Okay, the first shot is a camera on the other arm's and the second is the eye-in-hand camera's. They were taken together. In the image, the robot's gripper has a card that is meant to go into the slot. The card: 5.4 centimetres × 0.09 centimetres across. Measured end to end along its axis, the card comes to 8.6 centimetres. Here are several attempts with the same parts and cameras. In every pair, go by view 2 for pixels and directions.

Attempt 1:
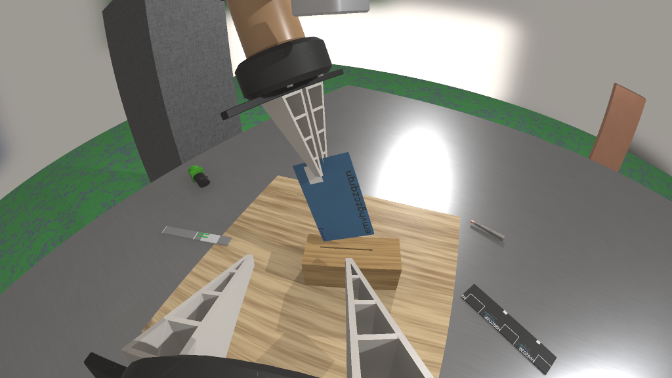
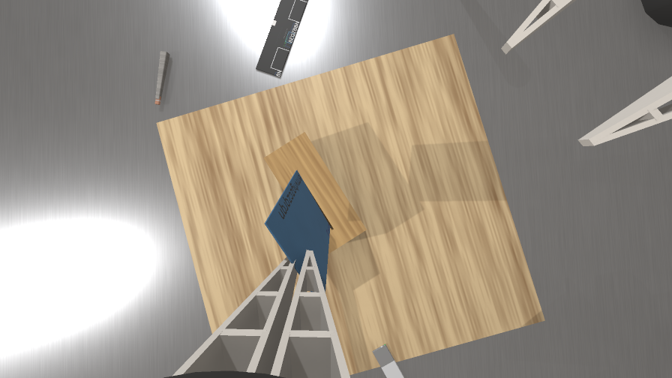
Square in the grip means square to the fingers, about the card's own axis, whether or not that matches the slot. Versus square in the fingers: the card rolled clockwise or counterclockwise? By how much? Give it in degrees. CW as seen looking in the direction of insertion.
Counterclockwise, 28°

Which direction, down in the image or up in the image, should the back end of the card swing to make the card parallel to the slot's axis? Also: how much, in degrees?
Up, 22°

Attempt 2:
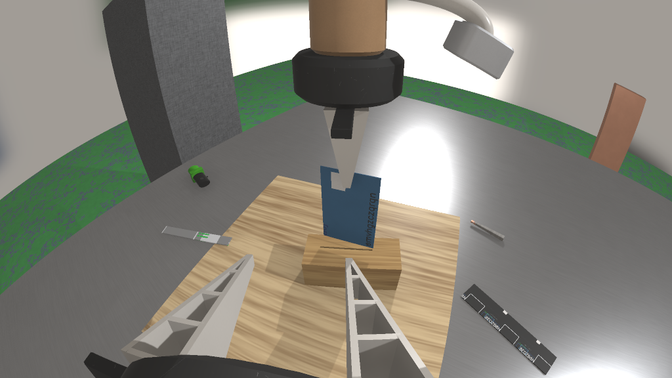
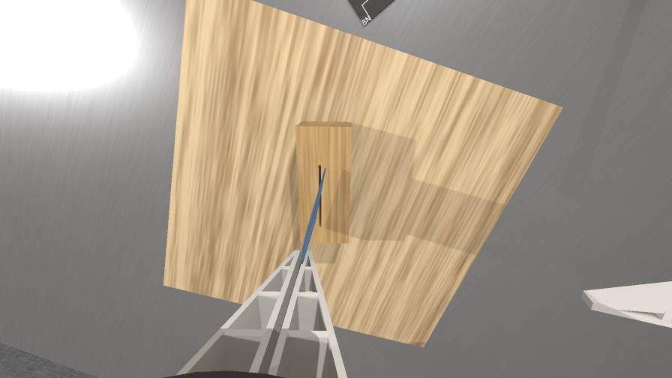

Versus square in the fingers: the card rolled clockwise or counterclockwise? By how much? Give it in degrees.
Clockwise, 16°

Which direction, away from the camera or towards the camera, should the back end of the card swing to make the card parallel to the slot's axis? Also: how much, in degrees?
0°

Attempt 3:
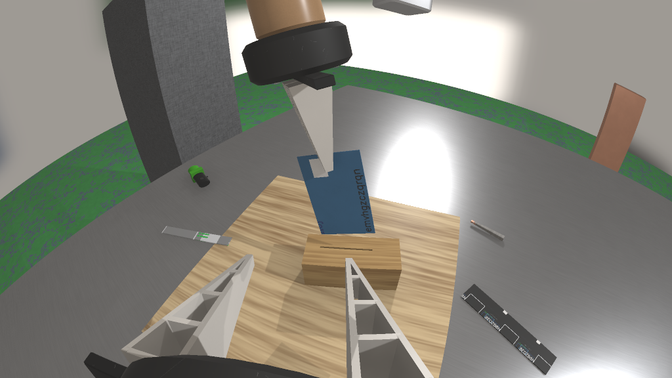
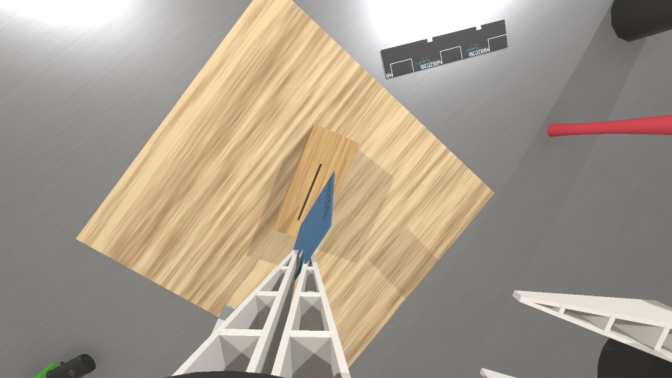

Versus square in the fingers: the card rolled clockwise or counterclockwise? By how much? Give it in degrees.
Clockwise, 30°

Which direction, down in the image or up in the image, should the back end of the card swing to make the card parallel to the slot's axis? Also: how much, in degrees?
Up, 10°

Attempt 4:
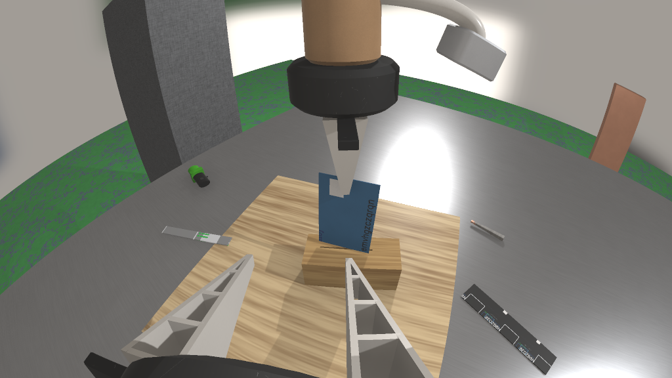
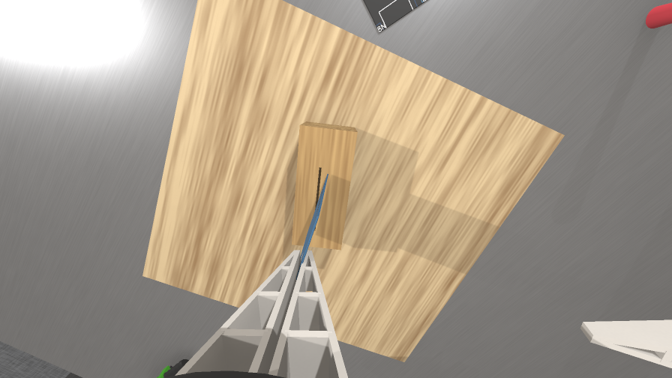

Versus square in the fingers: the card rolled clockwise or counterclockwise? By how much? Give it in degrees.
Clockwise, 18°

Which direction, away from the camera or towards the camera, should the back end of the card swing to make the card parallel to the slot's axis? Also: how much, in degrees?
Away, 3°

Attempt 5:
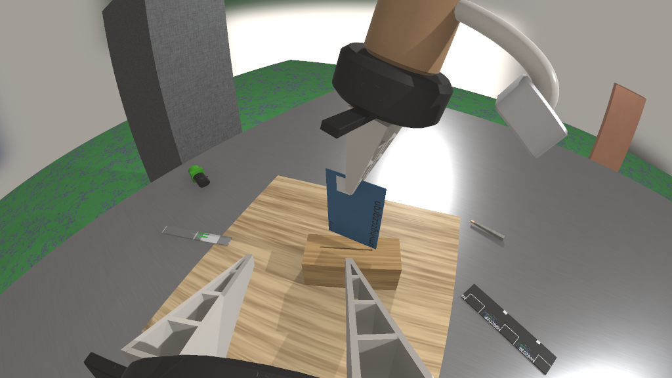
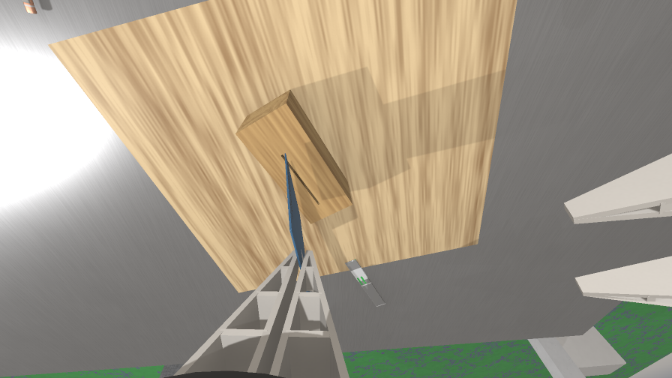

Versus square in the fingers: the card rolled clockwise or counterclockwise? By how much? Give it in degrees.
Counterclockwise, 7°

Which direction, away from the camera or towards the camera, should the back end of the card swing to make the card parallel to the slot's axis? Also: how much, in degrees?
Away, 5°
